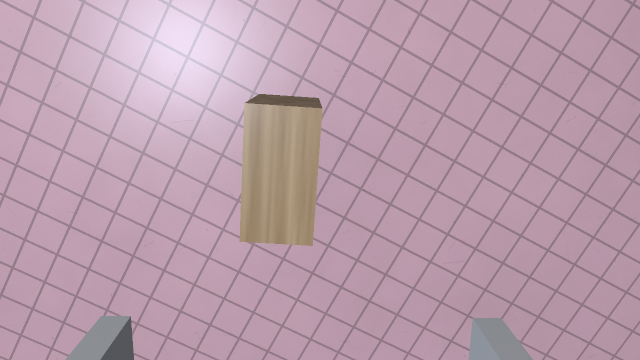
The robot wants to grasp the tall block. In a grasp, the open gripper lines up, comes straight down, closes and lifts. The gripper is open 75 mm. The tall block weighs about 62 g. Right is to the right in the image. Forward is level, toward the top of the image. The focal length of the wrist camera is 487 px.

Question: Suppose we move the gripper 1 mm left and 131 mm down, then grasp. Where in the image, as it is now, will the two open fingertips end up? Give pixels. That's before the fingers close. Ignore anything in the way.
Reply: (224, 197) and (379, 199)

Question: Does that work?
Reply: Yes.

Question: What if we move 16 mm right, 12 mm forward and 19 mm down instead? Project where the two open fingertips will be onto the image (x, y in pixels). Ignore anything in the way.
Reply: (218, 266) and (509, 268)
